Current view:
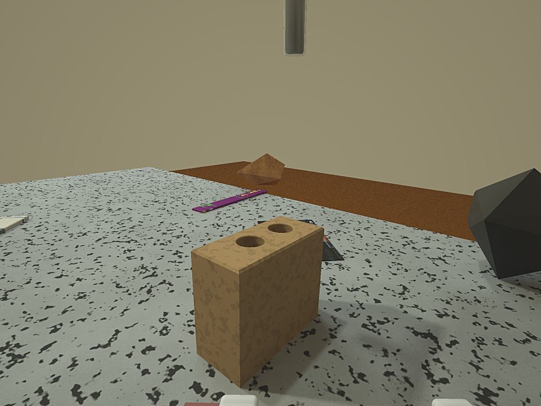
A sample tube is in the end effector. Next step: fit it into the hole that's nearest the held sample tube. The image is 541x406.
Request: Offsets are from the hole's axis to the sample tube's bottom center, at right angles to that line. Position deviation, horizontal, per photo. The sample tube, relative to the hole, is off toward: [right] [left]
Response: Right
